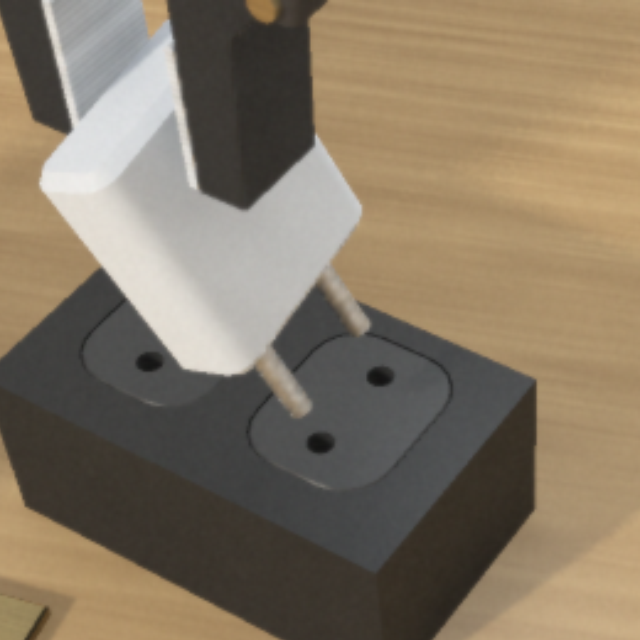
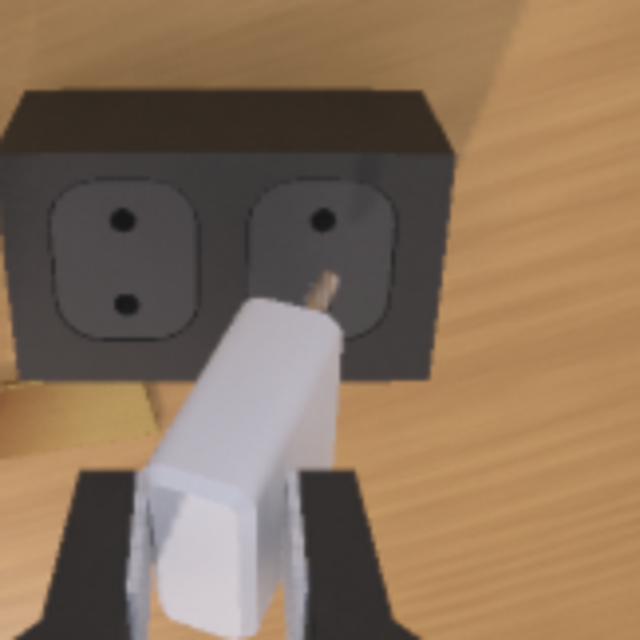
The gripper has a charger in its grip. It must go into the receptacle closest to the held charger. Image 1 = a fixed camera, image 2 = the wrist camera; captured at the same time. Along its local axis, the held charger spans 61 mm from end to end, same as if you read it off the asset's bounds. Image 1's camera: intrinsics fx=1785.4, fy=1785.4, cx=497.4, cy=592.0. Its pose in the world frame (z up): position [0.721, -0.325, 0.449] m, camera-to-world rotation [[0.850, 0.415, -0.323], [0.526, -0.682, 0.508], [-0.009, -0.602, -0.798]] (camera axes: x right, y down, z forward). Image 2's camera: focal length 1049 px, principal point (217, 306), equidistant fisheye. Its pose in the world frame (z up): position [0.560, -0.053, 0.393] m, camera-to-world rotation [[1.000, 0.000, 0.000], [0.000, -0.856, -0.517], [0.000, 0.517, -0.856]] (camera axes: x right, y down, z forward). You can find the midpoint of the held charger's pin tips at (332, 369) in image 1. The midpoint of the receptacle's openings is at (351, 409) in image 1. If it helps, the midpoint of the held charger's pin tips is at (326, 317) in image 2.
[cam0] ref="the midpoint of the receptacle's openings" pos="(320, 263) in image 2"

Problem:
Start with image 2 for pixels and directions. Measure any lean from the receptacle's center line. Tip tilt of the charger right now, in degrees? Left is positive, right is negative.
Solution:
-24°

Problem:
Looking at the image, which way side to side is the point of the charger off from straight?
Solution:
Right

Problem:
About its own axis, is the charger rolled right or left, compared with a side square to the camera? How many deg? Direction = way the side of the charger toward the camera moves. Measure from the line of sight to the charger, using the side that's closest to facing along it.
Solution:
18° left

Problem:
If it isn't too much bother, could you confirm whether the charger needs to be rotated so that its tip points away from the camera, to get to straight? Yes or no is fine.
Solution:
Yes

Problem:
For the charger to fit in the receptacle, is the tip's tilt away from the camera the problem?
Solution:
No

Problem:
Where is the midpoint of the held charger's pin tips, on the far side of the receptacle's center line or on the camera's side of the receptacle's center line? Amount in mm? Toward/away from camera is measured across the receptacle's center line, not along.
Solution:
4.0 mm to the far side

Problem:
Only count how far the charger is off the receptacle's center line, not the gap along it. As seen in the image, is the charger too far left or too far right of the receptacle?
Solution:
Too far left

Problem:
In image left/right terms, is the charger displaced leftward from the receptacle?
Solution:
Yes
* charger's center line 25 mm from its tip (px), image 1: (258, 265)
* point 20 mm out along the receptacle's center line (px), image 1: (342, 329)
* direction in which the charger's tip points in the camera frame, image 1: [0.42, 0.60, 0.68]
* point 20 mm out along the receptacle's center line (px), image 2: (330, 316)
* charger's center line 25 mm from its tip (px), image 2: (281, 407)
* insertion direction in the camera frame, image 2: [0.00, -0.52, 0.86]
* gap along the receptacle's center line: 13.7 mm
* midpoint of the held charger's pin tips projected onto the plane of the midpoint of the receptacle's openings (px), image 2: (320, 281)
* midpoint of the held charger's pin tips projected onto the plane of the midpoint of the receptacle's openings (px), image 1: (338, 423)

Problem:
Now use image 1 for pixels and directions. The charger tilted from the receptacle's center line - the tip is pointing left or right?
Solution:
right

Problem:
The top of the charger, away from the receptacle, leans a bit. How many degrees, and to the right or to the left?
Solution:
23° to the left
